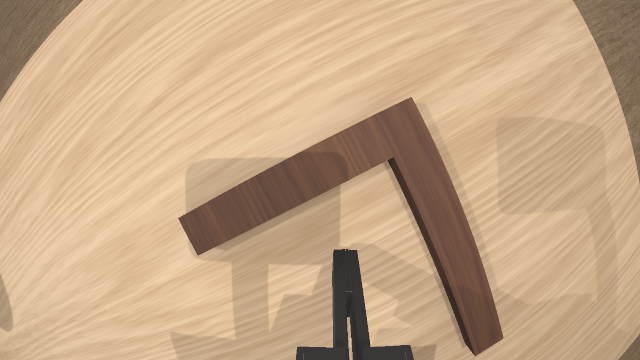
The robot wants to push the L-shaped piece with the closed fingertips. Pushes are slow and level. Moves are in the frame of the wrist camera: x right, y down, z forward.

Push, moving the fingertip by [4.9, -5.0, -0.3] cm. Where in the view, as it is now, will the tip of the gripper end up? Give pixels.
[452, 150]

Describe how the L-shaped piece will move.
It slides along with almost no turn.

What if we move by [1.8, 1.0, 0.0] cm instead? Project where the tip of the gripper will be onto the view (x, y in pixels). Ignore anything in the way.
[381, 282]

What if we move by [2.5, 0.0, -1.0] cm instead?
[404, 266]
